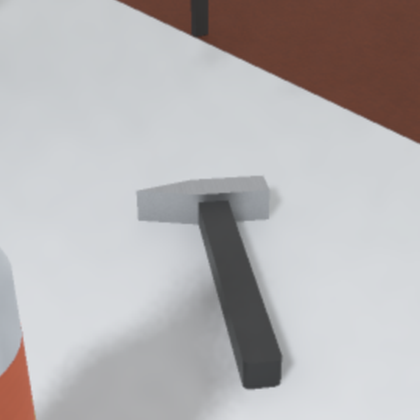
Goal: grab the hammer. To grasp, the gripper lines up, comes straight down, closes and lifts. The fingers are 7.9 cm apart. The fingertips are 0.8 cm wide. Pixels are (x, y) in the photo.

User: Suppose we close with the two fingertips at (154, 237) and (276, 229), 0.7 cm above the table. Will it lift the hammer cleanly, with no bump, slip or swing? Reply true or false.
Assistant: true
